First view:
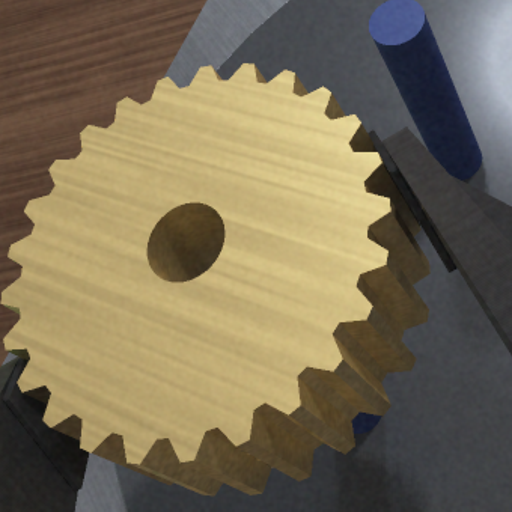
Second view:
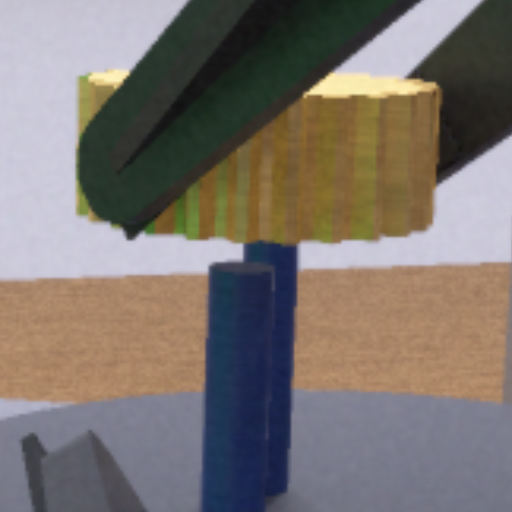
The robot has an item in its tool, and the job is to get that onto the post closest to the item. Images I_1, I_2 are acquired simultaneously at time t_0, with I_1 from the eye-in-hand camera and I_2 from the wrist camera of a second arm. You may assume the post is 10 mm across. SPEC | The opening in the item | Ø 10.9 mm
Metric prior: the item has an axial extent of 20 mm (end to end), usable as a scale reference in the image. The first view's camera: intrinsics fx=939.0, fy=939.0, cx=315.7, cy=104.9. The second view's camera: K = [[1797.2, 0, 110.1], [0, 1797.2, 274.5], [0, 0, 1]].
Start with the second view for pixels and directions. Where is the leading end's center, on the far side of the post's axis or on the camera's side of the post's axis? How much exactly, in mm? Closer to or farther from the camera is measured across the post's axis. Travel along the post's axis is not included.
1.1 mm to the far side

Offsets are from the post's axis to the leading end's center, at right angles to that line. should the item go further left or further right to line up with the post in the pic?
further left

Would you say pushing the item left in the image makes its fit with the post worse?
No

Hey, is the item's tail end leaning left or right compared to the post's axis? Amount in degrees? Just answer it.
0 deg
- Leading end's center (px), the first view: [247, 296]
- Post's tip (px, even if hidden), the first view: [257, 320]
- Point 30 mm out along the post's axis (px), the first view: [166, 241]
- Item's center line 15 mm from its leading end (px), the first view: [202, 257]
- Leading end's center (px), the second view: [252, 214]
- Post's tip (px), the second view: [241, 267]
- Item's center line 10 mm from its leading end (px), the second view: [255, 148]
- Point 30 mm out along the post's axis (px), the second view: [249, 68]
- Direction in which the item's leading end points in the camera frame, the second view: [-0.02, 0.98, 0.18]
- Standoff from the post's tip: 7.9 mm
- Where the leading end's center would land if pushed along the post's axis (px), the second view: [250, 266]
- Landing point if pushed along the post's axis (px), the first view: [267, 315]

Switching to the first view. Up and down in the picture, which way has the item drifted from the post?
Up

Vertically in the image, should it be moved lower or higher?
Lower

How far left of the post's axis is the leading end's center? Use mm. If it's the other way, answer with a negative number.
-1.6

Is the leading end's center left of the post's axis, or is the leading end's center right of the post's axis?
Right
